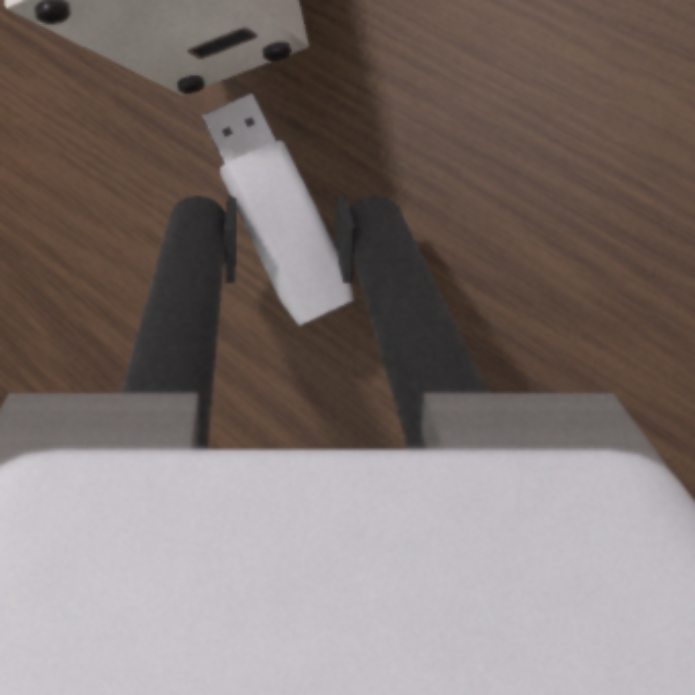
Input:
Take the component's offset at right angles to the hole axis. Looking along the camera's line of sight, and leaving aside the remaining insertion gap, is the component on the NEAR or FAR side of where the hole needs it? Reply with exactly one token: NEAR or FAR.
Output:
FAR
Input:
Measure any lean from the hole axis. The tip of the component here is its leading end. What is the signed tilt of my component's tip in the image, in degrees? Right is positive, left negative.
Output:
-14°
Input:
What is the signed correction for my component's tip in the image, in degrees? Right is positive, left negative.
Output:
14°
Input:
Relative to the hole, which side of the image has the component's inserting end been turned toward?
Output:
Left
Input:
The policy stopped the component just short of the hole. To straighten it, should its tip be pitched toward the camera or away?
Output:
Its tip should be pitched away from the camera.
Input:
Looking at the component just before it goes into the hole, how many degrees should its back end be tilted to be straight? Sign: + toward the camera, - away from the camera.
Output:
+4°
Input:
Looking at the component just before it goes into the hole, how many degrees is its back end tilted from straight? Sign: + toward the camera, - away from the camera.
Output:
-4°
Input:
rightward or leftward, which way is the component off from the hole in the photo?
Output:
leftward
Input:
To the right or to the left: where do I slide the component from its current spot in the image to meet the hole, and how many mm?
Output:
To the right, 2 mm
